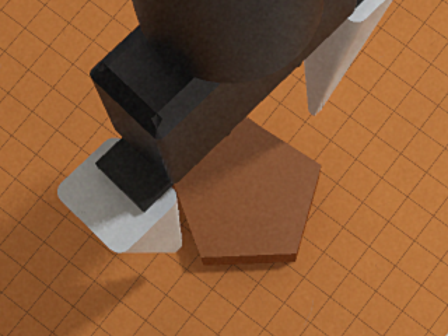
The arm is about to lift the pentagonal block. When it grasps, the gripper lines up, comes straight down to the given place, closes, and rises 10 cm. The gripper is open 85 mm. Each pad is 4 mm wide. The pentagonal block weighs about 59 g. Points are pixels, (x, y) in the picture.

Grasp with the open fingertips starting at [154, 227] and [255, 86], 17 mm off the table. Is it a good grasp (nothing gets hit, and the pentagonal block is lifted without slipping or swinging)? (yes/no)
no
